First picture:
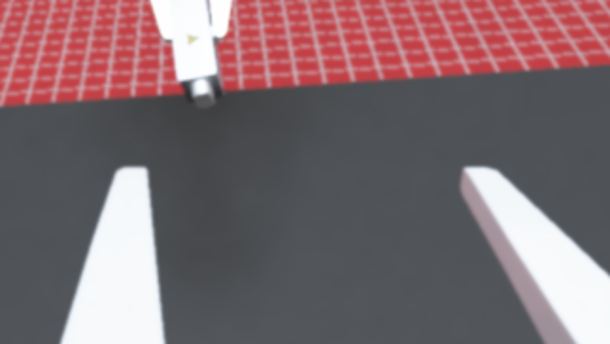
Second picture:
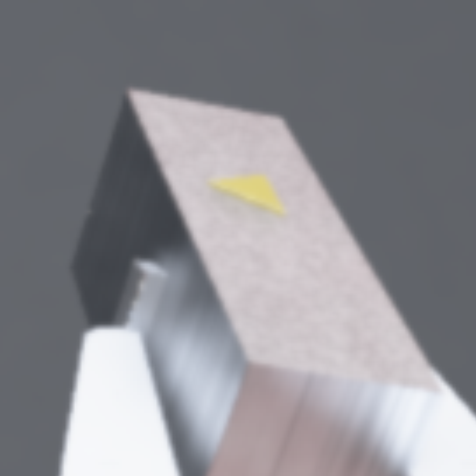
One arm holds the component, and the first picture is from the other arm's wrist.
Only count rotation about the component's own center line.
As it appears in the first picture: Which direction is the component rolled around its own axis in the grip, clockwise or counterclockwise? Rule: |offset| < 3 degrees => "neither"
counterclockwise
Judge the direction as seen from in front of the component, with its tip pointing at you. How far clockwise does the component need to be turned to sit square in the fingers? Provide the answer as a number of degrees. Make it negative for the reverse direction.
13.0
